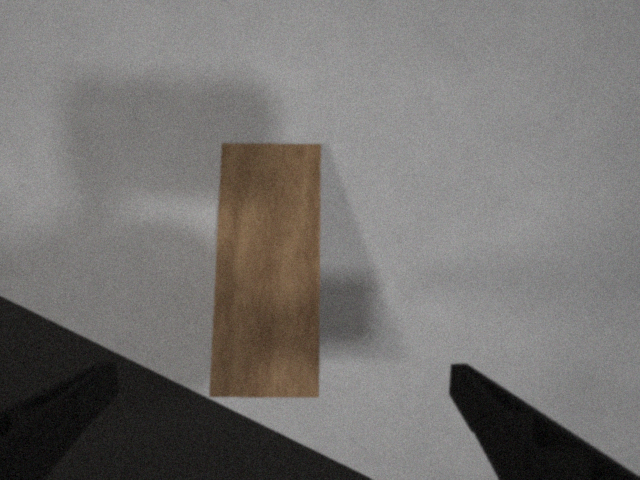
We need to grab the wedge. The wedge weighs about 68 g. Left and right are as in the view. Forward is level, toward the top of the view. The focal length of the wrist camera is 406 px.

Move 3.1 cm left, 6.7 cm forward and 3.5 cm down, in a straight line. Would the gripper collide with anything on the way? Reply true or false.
false

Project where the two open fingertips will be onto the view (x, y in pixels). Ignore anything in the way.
(62, 149) and (338, 151)

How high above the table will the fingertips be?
5.8 cm

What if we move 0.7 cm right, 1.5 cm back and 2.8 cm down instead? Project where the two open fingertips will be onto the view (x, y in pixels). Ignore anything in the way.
(176, 377) and (440, 378)

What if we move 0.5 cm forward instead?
(117, 359) and (450, 361)
